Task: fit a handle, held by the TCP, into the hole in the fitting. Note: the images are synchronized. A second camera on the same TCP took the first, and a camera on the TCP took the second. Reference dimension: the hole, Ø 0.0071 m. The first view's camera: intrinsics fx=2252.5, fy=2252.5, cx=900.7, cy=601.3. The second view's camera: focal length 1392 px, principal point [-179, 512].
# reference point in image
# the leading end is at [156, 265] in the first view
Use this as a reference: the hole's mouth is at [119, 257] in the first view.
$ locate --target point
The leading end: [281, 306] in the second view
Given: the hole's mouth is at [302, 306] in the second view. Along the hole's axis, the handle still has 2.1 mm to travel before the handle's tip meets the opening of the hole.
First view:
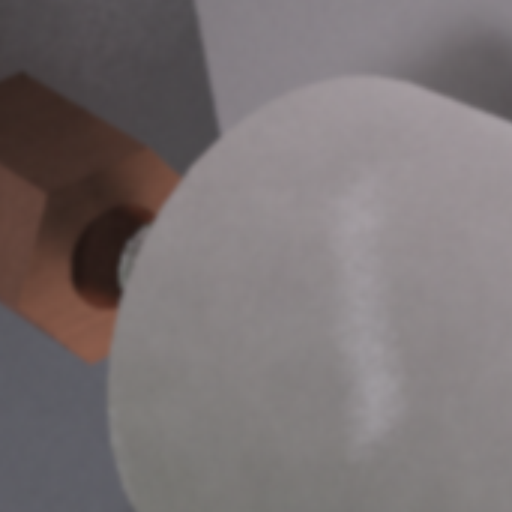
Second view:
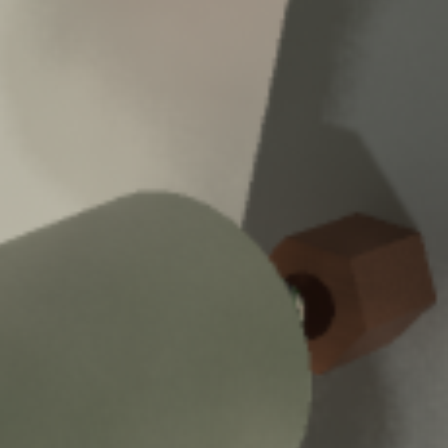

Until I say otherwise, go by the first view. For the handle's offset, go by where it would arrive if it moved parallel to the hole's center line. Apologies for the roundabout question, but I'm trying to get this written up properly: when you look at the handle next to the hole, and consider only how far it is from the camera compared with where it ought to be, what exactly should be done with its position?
Move it closer to the camera
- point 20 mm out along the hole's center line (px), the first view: [326, 390]
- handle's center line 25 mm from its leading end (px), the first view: [440, 388]
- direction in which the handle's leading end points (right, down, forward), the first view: [-0.81, -0.35, 0.47]
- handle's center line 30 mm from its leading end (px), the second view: [66, 399]
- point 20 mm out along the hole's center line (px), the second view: [181, 354]
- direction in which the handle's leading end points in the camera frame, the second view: [0.81, -0.35, 0.47]
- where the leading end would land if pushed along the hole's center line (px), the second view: [293, 301]
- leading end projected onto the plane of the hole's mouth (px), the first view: [135, 251]

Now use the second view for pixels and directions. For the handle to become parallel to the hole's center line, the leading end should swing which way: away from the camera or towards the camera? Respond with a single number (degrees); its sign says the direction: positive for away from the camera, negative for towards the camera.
6
